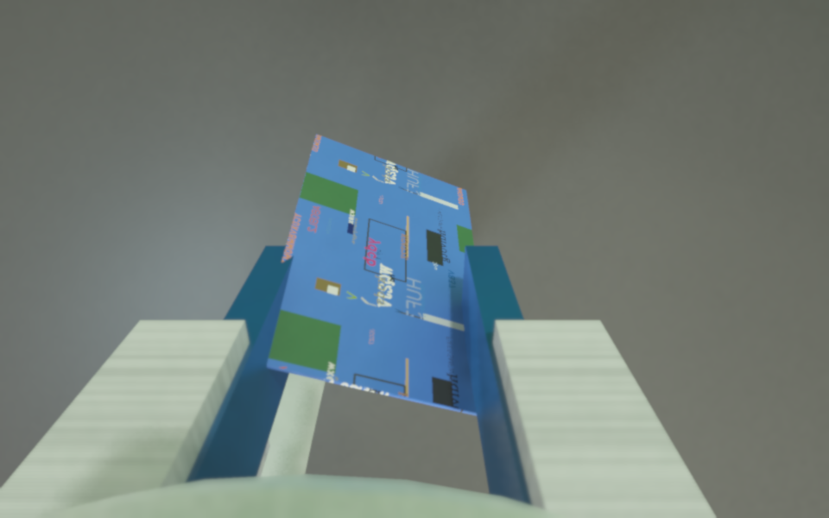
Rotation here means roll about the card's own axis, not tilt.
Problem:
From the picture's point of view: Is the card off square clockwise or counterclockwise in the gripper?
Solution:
Clockwise
